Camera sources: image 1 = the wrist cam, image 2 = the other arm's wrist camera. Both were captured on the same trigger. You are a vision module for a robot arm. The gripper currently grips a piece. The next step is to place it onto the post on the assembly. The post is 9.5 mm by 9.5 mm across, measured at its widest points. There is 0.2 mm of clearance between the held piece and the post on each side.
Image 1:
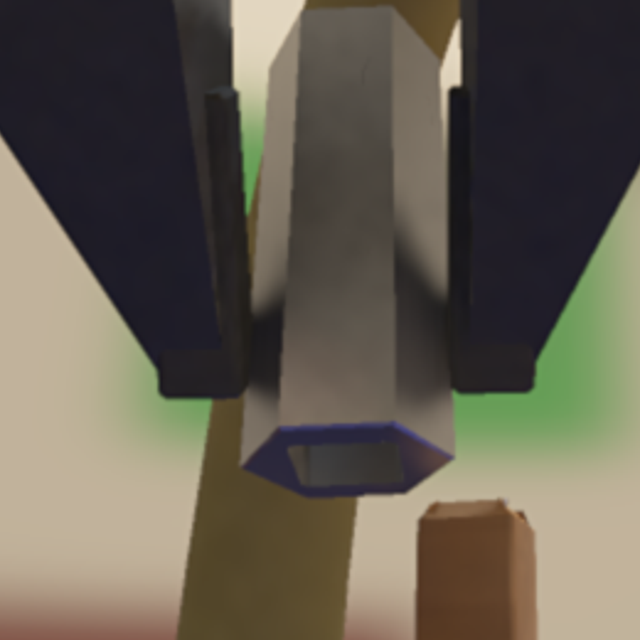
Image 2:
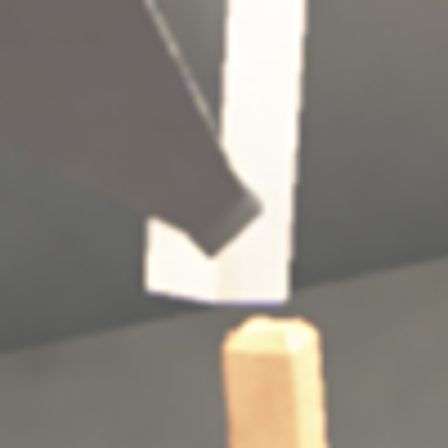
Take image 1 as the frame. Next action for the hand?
Tilt the piece's back end 2° right and 8° toward the camera, pivoting on its leading end. Twist it 16° clockwise, as seen from its back end. Move the piece 12.4 mm right and 5.7 mm away from the camera. Then guide it straight on.

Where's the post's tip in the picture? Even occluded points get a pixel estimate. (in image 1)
(477, 506)

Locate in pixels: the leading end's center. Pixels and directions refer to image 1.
(347, 465)

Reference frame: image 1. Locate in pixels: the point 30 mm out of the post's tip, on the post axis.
(477, 230)

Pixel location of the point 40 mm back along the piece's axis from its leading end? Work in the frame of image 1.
(353, 130)

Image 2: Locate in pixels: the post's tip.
(268, 326)

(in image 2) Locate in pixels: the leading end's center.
(217, 289)

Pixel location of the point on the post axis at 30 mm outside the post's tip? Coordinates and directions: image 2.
(248, 81)

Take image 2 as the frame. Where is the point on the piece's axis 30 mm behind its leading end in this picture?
(230, 50)

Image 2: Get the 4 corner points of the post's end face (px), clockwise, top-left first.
(229, 333), (248, 319), (307, 320), (289, 334)

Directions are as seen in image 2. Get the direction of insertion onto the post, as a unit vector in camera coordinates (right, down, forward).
[0.02, 0.93, 0.37]

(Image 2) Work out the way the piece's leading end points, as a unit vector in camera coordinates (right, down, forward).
[-0.10, 0.94, 0.31]

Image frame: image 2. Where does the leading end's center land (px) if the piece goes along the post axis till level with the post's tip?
(219, 308)

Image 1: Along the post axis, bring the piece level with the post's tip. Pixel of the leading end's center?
(346, 491)

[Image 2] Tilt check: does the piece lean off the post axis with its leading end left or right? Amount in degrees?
left, 8°

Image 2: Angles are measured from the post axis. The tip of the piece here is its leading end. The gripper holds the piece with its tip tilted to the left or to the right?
The tip is tilted to the left.
